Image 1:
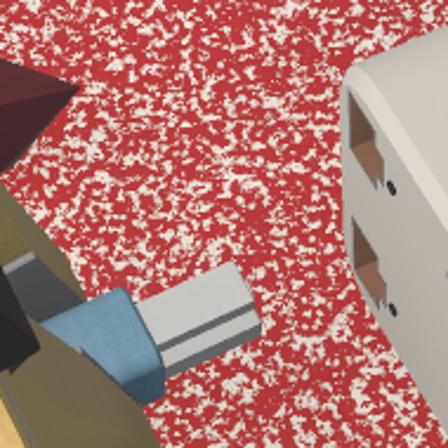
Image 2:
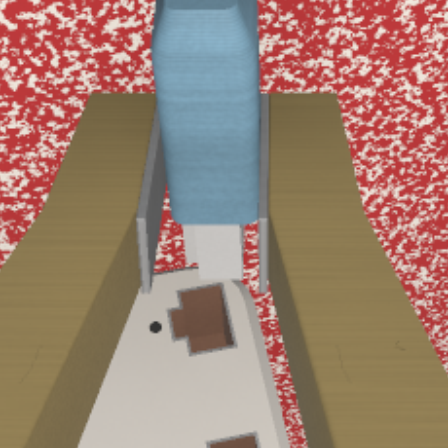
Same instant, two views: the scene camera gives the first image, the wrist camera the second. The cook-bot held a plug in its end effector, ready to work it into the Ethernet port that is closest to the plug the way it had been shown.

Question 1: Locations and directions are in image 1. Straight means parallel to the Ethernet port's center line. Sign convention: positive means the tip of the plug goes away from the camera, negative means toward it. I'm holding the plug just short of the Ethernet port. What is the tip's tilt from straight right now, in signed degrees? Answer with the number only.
-2
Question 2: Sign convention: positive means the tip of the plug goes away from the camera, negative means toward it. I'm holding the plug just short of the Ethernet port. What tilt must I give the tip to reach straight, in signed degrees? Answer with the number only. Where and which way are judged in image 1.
2
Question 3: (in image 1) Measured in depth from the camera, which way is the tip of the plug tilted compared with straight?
Toward the camera
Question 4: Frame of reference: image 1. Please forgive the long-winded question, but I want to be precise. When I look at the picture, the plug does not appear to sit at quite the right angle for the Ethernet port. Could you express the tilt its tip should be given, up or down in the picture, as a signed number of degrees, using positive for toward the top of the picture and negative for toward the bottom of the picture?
-2°
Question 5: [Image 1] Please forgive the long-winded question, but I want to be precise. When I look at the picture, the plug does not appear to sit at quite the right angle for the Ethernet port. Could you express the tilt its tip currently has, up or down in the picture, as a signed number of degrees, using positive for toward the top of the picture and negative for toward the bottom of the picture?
+2°
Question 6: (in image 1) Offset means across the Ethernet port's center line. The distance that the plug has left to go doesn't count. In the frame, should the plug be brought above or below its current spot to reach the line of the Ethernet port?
Below
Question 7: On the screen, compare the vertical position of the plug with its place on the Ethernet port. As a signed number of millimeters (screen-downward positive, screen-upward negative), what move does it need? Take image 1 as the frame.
+2.6 mm
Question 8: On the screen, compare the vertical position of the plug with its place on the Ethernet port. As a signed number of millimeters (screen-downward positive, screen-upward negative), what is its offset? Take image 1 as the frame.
-2.6 mm
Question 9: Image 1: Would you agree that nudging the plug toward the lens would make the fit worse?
No
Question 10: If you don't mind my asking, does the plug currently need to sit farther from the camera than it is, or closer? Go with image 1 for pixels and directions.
closer
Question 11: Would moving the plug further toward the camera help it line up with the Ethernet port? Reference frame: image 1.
Yes
